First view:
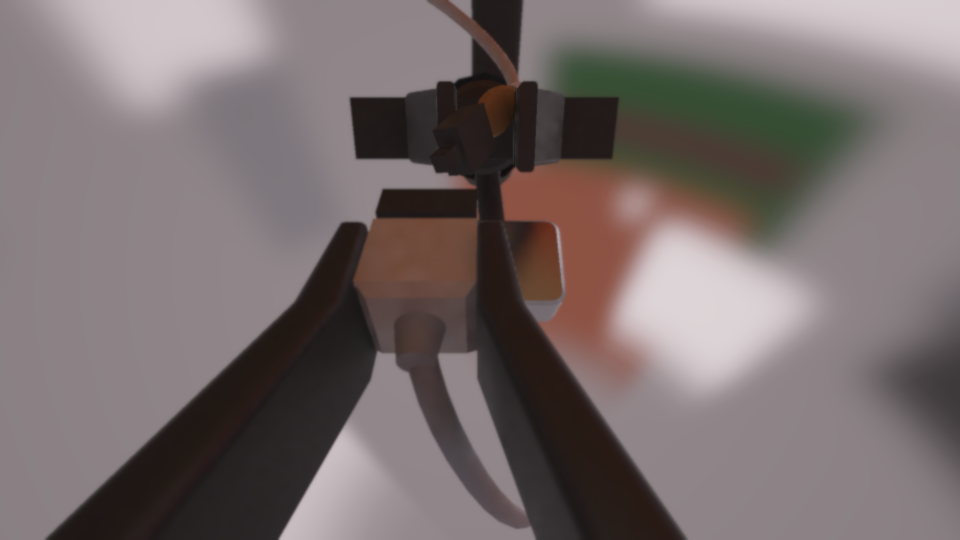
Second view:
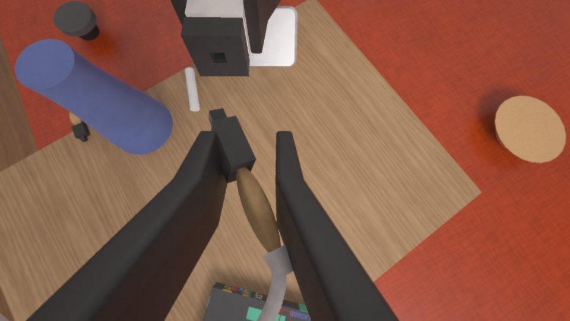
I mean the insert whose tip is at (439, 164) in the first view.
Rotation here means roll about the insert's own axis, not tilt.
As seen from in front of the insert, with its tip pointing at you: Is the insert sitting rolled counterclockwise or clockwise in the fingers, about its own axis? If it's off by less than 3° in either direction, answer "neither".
counterclockwise

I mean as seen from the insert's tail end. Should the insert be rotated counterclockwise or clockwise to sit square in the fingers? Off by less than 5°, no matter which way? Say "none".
counterclockwise
